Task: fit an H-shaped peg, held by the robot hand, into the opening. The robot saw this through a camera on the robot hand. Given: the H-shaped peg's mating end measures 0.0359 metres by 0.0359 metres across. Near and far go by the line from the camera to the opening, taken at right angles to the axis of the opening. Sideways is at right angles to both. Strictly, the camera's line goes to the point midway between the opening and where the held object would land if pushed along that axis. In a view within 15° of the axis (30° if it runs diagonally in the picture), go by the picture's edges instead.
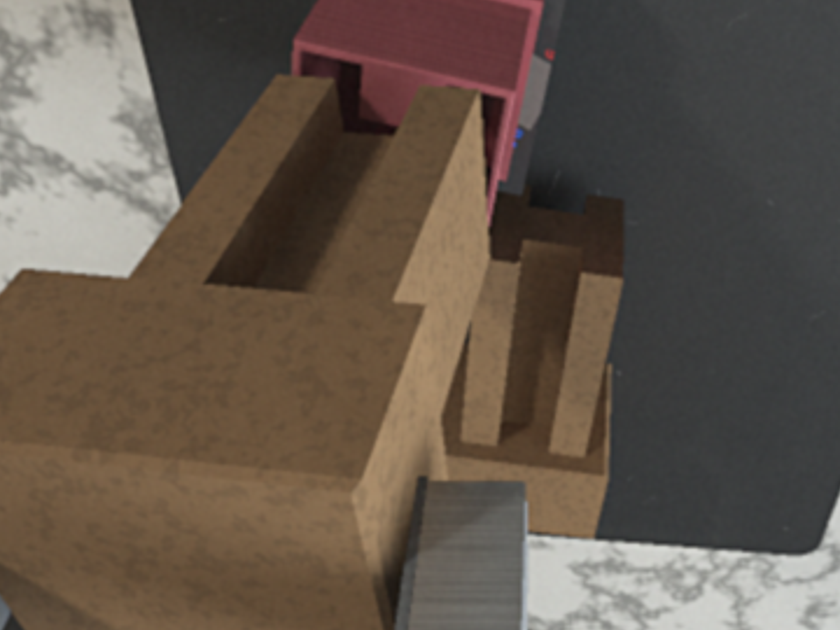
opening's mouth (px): [394, 163]
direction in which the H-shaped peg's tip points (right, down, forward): [0.13, -0.69, 0.71]
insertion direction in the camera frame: [0.05, -0.68, 0.73]
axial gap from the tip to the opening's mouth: 3 mm
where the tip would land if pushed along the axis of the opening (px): [393, 163]
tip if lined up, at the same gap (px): [391, 172]

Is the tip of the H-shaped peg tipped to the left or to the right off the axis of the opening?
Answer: right

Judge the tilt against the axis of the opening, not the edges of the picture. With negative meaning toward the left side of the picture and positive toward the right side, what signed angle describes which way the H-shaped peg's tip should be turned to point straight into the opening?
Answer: -3.6°

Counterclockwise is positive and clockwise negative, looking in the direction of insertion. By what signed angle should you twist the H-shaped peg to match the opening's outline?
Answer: -12.2°

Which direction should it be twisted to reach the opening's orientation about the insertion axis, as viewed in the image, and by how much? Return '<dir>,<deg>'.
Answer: clockwise,12.2

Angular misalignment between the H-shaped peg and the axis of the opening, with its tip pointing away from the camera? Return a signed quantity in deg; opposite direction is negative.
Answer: -3.1

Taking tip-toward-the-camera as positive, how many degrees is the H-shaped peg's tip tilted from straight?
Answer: 3.1 degrees

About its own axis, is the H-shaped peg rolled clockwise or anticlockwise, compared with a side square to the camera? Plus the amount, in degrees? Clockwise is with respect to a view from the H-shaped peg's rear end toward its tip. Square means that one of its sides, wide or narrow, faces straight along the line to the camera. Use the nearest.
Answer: anticlockwise, 28.2°
